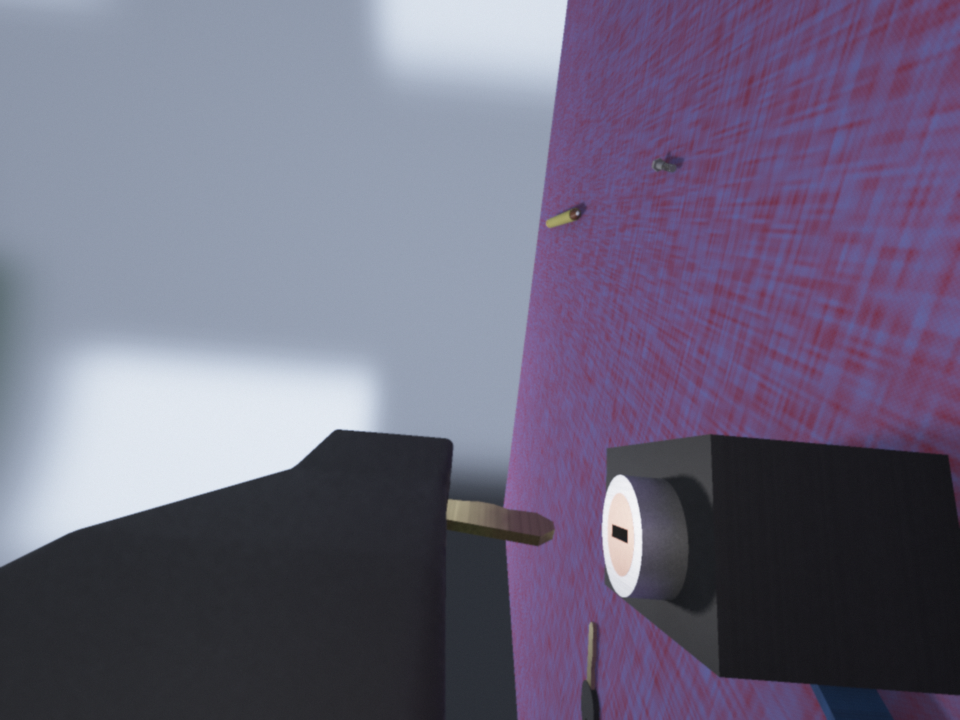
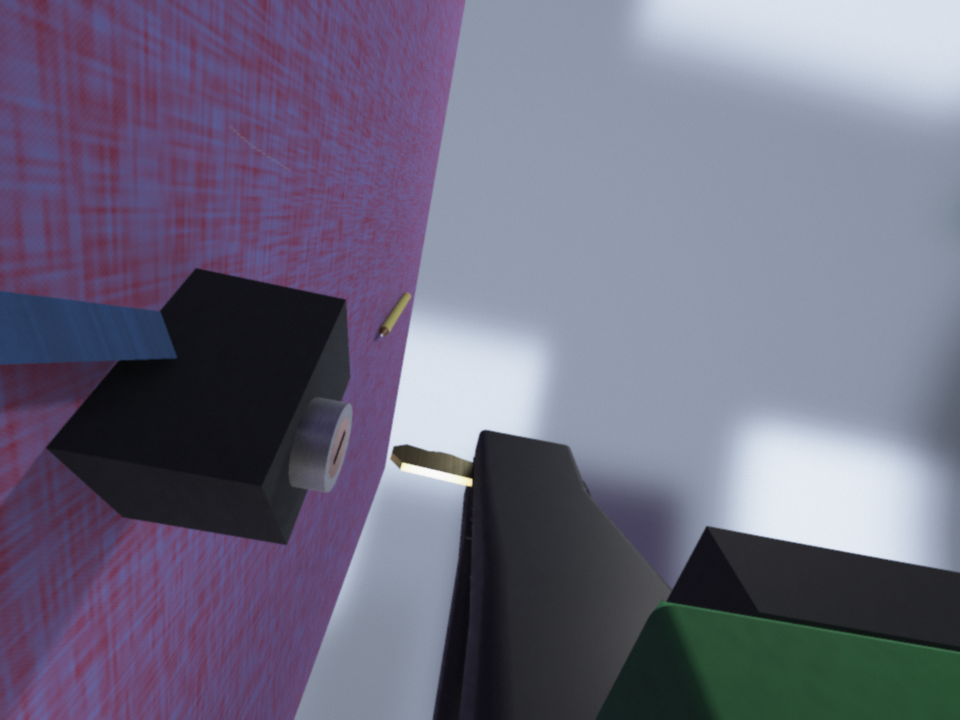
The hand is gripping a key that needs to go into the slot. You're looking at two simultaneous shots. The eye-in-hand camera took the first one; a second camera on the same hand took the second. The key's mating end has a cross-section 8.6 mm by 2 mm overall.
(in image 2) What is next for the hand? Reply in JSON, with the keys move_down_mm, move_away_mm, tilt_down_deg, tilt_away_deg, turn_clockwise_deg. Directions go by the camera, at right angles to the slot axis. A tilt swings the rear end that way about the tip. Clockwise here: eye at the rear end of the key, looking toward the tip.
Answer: {"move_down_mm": 1.0, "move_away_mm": 0.1, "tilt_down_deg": -3, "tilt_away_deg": -5, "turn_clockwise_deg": -26}
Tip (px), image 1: [552, 530]
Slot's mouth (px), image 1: [619, 533]
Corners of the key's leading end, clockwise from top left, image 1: [553, 521], [554, 529], [552, 539], [551, 531]
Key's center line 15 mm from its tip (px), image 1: [473, 515]
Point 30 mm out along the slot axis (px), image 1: [458, 520]
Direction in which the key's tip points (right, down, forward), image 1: [0.98, 0.18, 0.00]
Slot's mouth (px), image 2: [339, 447]
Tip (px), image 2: [391, 452]
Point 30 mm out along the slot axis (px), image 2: [463, 470]
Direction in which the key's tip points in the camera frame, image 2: [-0.96, -0.26, -0.14]
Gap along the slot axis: 12.3 mm
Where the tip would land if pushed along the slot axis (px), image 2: [340, 443]
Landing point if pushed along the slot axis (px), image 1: [618, 535]
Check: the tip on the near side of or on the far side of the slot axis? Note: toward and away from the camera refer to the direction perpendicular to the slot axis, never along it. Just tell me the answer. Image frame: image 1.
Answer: Far side
